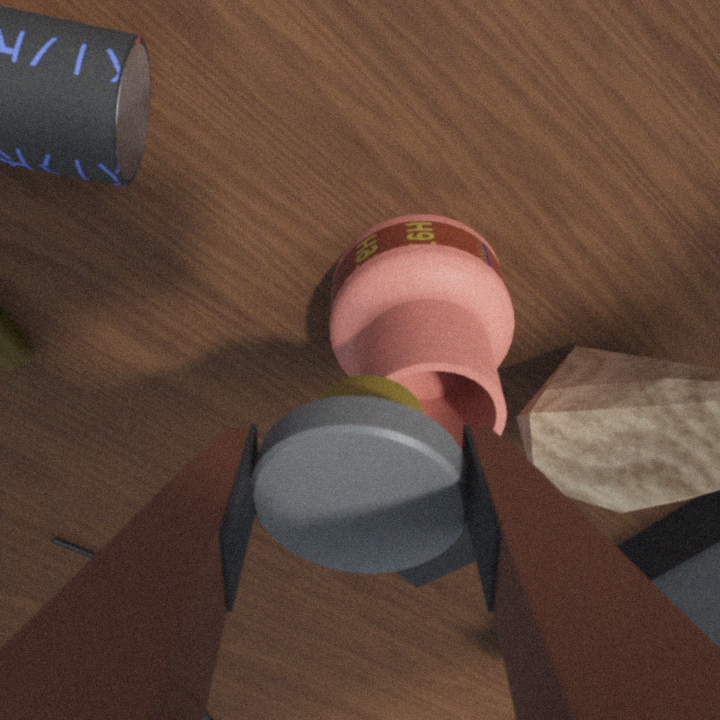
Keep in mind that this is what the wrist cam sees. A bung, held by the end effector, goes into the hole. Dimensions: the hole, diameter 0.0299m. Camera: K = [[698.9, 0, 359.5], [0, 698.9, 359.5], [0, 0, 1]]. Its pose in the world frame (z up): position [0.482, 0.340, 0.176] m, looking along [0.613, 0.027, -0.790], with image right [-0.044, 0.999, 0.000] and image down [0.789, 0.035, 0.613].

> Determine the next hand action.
Swing the bung's back end 5 degrees to the right, pivoting on its leading end. Shift the bung 14.1 mm to the right and 10.1 mm further from the camera. Then guide it straight in.

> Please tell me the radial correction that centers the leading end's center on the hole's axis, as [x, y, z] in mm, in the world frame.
[8.1, 15.3, 0.0]

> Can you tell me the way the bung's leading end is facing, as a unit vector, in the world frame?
[0.00, 0.09, -1.00]

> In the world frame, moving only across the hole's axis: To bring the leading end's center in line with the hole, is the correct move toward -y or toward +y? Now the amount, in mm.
15.3 mm +y

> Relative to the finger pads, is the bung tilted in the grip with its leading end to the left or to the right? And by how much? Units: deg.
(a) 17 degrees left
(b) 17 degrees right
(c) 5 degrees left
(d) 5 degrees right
d

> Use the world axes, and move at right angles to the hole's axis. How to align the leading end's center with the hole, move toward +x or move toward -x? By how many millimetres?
8.1 mm +x

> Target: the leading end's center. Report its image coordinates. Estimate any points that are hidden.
(368, 417)

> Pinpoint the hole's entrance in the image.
(432, 420)

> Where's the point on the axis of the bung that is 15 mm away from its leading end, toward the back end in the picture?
(362, 468)

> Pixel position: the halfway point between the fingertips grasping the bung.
(360, 457)

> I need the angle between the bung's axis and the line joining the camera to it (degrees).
43

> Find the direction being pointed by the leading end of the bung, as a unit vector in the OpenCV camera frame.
[0.09, -0.61, 0.79]

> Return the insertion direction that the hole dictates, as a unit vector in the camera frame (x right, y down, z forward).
[0.00, -0.61, 0.79]

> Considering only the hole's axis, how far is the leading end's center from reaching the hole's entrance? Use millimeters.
8.6 mm

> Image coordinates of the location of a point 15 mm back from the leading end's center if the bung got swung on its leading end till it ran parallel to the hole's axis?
(369, 468)

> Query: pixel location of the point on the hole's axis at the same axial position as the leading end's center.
(435, 446)
